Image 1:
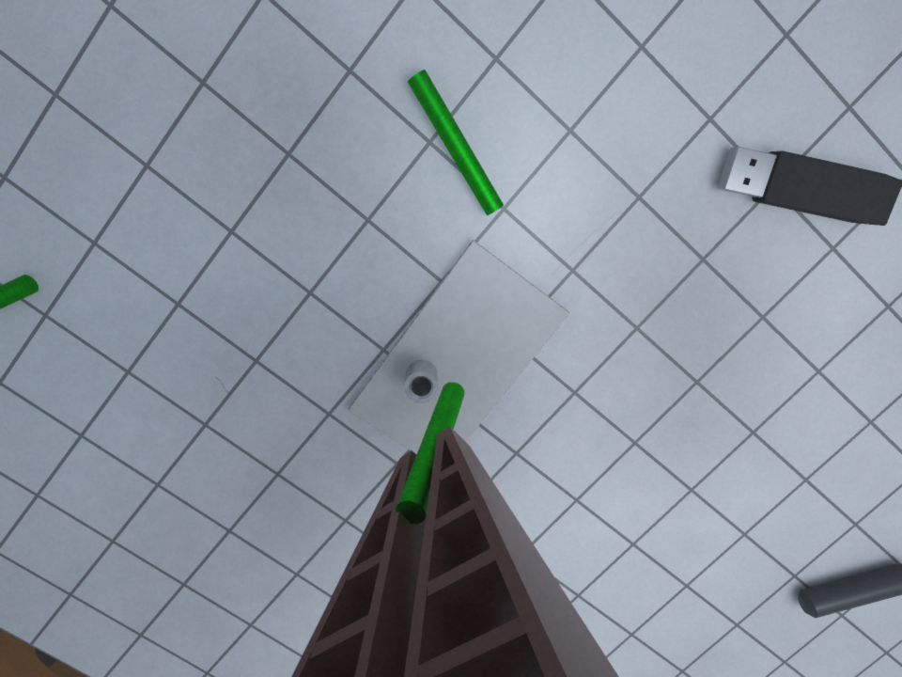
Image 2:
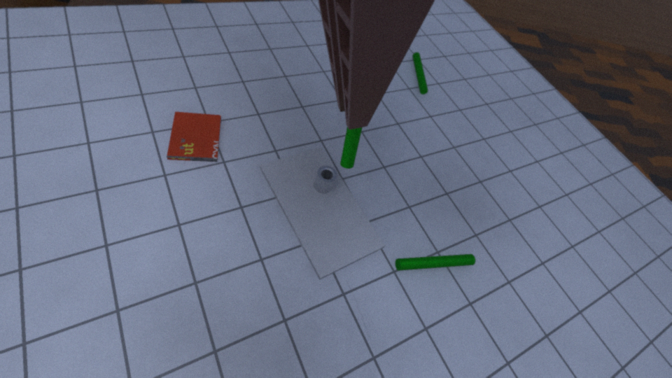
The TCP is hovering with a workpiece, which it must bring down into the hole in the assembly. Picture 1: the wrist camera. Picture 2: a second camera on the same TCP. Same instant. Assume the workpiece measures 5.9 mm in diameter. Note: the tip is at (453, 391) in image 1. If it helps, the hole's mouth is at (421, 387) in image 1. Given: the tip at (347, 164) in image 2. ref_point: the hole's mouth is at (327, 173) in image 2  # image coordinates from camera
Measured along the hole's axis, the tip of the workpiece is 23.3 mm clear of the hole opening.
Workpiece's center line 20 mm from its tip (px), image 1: (436, 439)
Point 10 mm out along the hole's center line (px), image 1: (420, 400)
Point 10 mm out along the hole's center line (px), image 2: (331, 161)
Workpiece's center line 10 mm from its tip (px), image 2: (351, 144)
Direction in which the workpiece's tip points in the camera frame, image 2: [-0.13, 0.73, 0.67]
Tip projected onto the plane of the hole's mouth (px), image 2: (334, 193)
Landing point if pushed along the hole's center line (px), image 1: (450, 362)

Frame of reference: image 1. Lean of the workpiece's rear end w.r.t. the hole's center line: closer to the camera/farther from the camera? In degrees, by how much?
11° farther

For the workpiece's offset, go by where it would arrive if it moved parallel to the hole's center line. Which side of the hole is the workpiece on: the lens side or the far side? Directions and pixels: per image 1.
the lens side

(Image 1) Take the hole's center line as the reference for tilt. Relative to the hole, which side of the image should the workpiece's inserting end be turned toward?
Left

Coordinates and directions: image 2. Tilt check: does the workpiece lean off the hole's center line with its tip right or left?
Right

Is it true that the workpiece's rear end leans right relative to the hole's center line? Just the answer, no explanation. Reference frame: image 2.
No

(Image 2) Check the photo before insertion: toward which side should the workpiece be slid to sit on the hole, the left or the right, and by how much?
The left, 6.9 mm

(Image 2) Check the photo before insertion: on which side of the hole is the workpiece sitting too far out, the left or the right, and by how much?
The right, 6.9 mm
